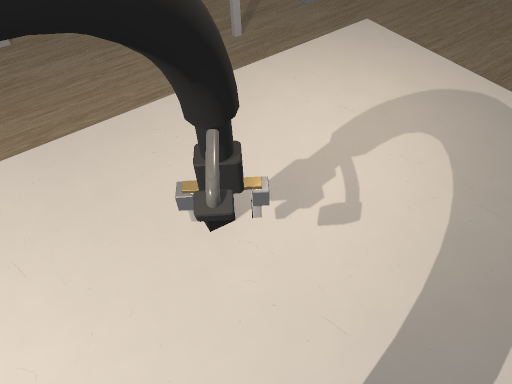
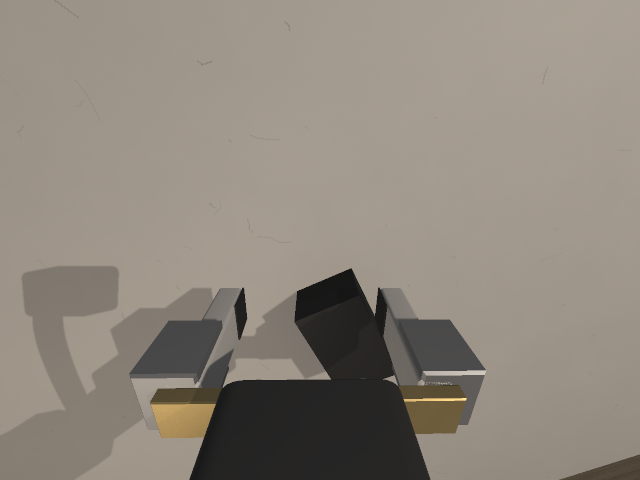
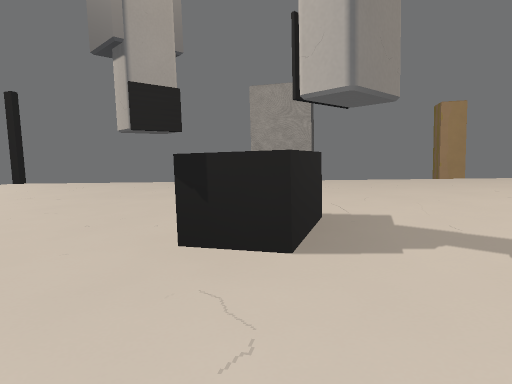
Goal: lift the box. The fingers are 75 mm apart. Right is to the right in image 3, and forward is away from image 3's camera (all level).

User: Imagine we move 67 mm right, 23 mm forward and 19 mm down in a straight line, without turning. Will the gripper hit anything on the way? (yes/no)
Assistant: yes
